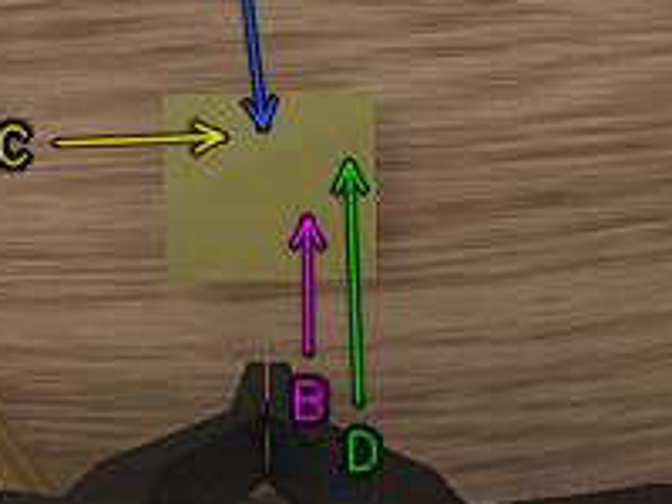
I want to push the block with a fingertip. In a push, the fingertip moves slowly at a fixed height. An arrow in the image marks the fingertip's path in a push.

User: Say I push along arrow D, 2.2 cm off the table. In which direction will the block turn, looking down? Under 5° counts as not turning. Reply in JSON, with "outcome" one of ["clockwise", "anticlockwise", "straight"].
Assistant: {"outcome": "anticlockwise"}
